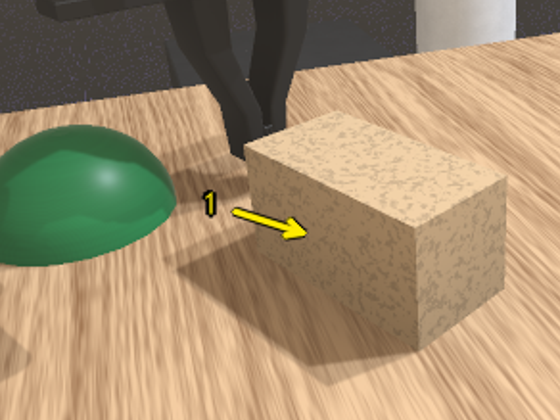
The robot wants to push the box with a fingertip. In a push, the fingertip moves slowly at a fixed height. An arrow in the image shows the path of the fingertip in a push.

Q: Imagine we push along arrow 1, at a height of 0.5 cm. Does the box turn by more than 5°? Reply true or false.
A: false
